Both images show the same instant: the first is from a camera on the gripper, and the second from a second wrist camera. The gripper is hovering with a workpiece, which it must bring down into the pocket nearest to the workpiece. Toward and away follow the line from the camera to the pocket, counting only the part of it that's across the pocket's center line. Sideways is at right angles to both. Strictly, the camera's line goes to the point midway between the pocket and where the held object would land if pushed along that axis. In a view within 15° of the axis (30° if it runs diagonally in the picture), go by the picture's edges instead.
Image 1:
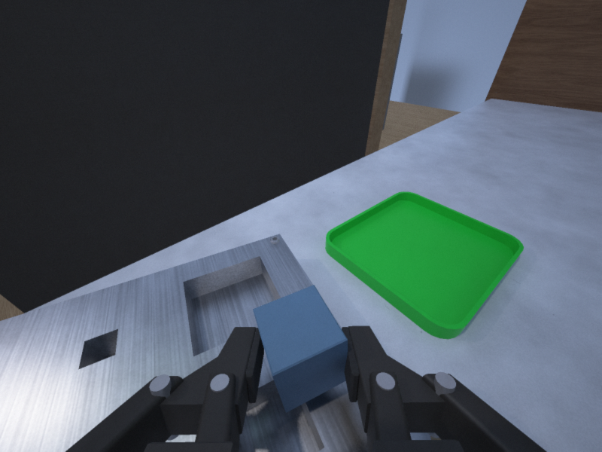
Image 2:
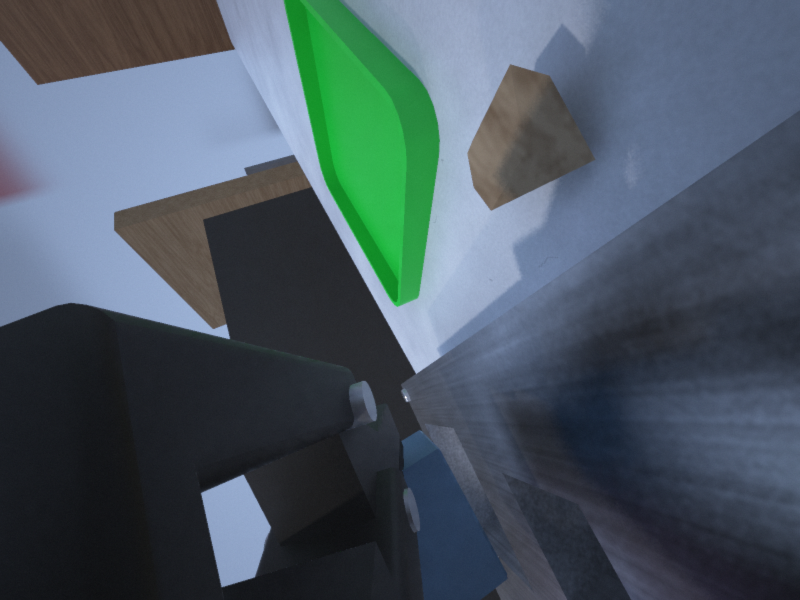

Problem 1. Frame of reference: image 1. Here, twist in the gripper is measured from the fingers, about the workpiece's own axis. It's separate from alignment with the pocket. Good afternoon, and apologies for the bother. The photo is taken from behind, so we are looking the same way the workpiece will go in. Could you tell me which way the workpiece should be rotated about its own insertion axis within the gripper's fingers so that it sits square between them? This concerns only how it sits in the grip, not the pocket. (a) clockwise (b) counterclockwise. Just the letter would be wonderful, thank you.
a

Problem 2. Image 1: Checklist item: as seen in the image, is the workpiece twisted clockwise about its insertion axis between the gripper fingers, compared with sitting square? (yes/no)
No

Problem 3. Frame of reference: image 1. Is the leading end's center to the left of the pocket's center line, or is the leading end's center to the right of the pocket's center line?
Right

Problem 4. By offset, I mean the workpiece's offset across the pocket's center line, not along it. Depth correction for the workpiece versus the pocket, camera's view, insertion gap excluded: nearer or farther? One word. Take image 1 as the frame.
nearer

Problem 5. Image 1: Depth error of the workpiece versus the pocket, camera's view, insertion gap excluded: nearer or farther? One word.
farther

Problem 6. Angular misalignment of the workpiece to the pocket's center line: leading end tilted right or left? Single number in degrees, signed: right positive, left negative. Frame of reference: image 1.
+4.8

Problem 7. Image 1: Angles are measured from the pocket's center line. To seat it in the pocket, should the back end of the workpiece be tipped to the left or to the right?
right

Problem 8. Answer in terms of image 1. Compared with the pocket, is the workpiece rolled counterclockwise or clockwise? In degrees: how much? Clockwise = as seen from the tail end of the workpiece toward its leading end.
3.5° clockwise

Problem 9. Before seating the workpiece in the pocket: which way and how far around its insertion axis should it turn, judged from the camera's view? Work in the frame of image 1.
counterclockwise 3.5°

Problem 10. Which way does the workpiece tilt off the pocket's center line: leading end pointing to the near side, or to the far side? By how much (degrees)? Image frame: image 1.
3.1° to the near side

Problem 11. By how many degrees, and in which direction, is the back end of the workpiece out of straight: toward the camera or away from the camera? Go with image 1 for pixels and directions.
3.1°, away from the camera
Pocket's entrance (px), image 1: (273, 424)
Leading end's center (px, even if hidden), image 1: (304, 364)
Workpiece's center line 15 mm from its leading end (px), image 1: (300, 343)
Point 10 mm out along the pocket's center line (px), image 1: (270, 416)
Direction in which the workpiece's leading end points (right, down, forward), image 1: [0.10, 0.81, 0.58]
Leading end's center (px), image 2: (456, 488)
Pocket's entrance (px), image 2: (572, 562)
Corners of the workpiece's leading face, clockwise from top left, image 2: (421, 431), (439, 449), (507, 573), (468, 519)
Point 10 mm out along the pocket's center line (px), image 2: (526, 597)
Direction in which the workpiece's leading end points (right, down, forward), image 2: [0.87, -0.45, 0.19]
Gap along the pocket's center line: 11.5 mm
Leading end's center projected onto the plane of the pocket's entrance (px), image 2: (502, 460)
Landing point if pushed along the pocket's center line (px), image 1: (304, 377)
